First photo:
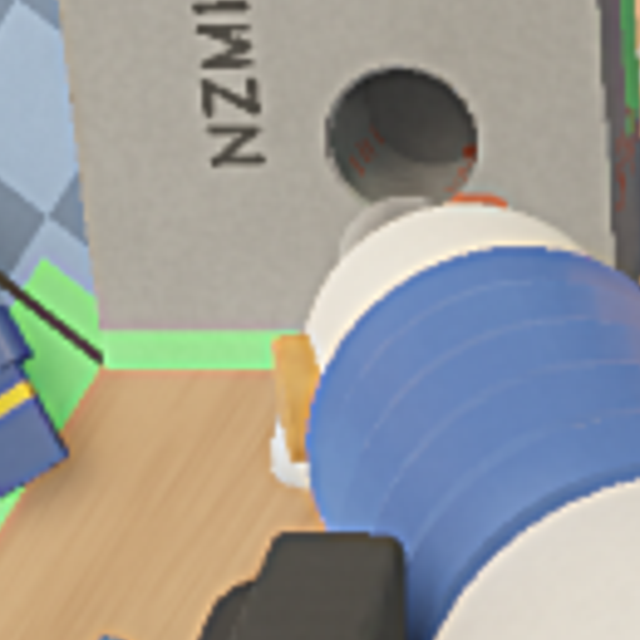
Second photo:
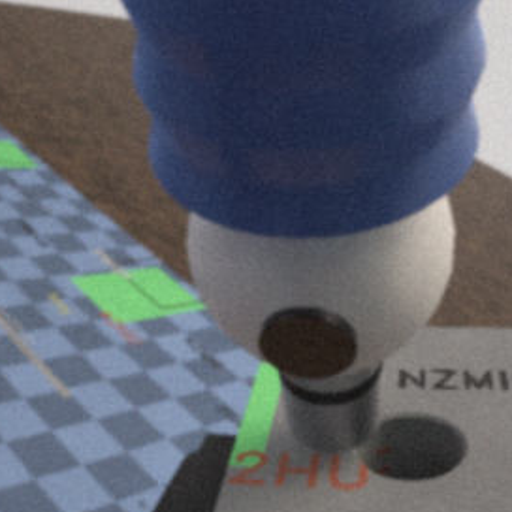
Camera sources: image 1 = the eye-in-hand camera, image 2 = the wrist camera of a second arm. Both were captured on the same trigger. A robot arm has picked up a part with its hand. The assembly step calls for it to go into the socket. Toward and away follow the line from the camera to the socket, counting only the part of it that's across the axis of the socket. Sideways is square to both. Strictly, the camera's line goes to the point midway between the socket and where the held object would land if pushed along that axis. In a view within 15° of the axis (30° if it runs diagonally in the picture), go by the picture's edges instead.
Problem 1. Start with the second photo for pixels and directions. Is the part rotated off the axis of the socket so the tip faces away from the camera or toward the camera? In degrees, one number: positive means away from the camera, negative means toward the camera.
21
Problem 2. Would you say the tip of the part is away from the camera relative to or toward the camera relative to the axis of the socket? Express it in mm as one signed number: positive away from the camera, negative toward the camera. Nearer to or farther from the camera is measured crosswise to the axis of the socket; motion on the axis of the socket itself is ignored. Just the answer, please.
0
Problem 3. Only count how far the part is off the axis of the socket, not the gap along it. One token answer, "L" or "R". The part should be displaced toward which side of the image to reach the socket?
R
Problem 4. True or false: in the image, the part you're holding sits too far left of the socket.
True
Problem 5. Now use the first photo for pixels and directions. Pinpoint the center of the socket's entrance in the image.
[402, 143]
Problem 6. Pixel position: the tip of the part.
[402, 258]
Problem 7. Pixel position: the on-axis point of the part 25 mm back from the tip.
[472, 378]
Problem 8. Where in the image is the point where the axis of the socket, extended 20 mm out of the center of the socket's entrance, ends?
[345, 230]
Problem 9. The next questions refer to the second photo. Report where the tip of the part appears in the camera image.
[333, 414]
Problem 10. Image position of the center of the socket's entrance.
[410, 444]
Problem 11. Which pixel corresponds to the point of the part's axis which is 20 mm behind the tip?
[323, 274]
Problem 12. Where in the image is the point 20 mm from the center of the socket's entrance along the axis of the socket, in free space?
[415, 265]
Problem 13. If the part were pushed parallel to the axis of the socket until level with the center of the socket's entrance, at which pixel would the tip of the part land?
[334, 441]
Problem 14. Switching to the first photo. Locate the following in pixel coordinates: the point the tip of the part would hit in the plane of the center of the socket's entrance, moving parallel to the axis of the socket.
[411, 242]
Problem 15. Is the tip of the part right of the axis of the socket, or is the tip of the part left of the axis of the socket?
right
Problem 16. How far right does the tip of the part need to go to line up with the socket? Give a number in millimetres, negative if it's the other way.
-4
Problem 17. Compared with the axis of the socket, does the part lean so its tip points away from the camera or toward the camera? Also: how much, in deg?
12° away
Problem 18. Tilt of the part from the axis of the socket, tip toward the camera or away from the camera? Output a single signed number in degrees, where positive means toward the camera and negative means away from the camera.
-12
